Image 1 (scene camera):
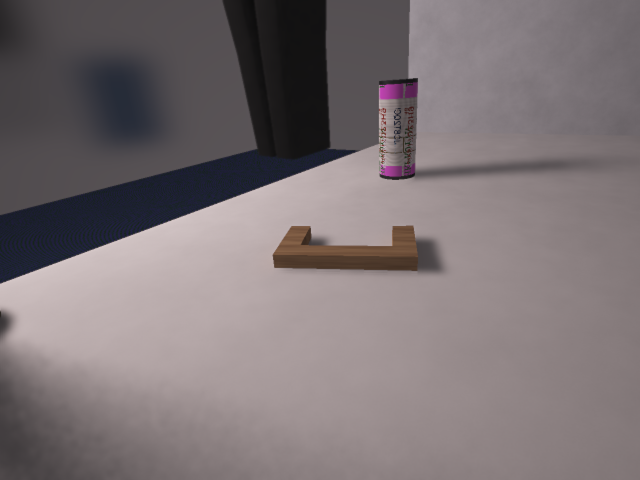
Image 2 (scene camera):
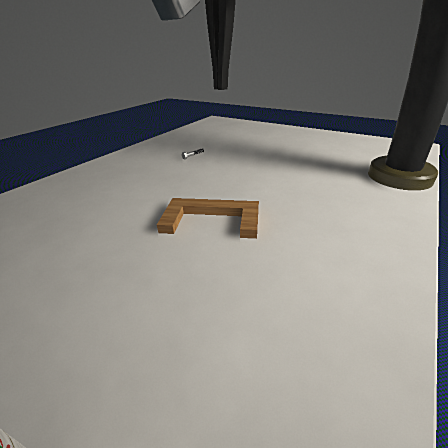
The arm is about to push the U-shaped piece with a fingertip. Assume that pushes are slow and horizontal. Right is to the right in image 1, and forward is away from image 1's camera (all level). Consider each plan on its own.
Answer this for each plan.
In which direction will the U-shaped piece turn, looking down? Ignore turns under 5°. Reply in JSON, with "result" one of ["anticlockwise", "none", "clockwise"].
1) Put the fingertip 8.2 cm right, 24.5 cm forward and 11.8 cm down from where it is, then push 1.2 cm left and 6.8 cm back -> {"result": "clockwise"}
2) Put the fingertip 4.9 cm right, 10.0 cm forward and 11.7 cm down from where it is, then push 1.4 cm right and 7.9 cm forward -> {"result": "anticlockwise"}
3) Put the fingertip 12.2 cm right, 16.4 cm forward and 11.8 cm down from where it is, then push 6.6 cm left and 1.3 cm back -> {"result": "clockwise"}
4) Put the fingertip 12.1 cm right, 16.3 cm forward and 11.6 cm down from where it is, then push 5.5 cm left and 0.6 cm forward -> {"result": "none"}
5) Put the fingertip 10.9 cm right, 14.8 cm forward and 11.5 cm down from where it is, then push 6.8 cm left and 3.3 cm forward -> {"result": "anticlockwise"}
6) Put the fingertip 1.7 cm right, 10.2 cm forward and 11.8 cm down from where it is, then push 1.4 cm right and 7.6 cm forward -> {"result": "anticlockwise"}
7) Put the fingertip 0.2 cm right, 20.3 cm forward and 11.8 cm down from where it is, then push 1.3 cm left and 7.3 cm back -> {"result": "anticlockwise"}
